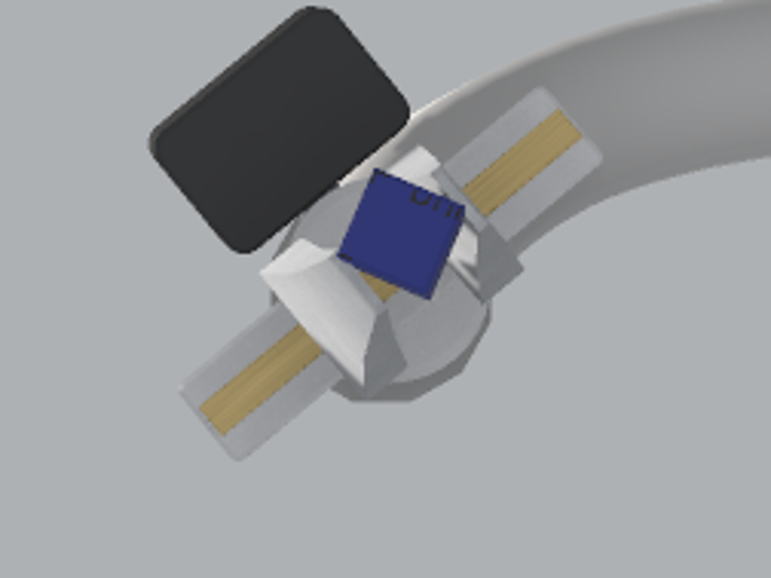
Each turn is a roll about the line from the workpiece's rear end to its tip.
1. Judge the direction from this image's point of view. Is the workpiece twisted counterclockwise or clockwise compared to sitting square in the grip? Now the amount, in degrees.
27 degrees counterclockwise

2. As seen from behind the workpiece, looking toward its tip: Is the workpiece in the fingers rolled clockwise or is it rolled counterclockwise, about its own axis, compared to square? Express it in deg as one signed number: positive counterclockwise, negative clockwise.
-27

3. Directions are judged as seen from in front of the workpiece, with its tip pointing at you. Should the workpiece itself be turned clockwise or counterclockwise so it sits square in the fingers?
Clockwise

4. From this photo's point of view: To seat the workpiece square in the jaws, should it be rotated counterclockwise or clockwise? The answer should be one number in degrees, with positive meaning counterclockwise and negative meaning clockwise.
-27

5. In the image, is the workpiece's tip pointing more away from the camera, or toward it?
Toward
